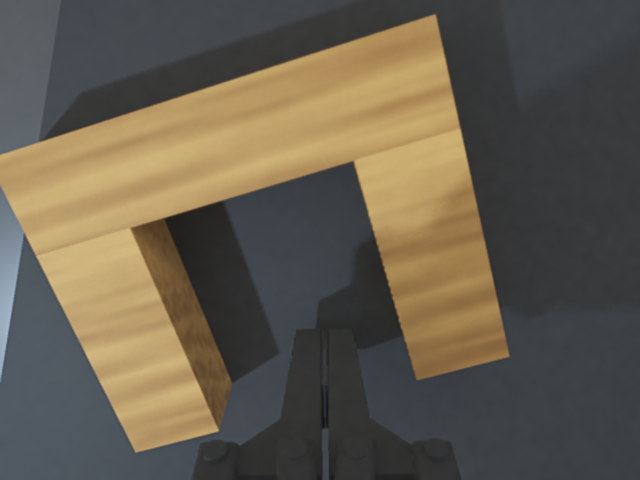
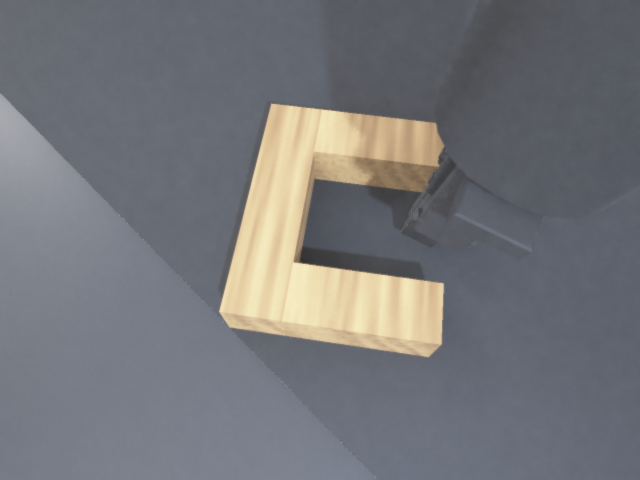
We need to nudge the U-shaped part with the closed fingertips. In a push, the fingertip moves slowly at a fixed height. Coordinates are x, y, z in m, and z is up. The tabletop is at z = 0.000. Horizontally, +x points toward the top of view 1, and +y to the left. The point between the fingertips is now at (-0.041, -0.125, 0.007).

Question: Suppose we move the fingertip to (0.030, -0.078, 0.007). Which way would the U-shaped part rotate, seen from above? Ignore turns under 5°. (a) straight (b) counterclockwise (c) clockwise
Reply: c
